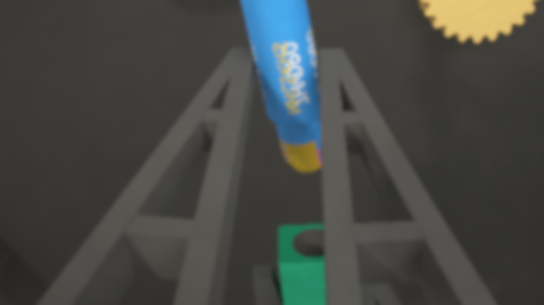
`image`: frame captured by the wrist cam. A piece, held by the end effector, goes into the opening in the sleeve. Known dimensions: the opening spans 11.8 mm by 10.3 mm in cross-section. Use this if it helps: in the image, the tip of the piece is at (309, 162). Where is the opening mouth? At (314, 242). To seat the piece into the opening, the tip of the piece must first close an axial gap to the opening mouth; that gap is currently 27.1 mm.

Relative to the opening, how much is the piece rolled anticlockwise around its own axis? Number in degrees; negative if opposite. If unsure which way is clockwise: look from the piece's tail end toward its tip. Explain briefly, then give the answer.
Across its tip, its midline runs from (291, 164) to (326, 160)
Matched to the opening, that would run from (291, 165) to (326, 159)
So it's rolled about 2° clockwise
Answer: -2

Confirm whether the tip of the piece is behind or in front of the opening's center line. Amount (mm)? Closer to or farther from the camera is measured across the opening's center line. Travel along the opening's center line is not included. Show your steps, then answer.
Tip at (309, 162), opening at (314, 242)
Gap along the axis ≈ 27.1 mm
Pushed straight in, it lands at (314, 252)
Its miss has a component of 9.3 px toward the viewer
Scale that way ≈ 2.87 px/mm
Offset = 9.3 / 2.87 = 3.2 mm
Answer: In front, 3.2 mm

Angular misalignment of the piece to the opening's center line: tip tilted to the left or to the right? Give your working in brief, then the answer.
Tip at (309, 162)
30 mm back along its center line: (281, 36)
If it were straight, that would be at (302, 34)
The difference has a component of 21.3 px to the left
At about 5.33 px/mm, that's 21.3 / 5.33 = 4.0 mm
Its tail end leans asin(4.0 / 30) = 8° that way, so its tip points to the right
Answer: Right
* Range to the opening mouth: 15.4 cm
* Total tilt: 8 degrees
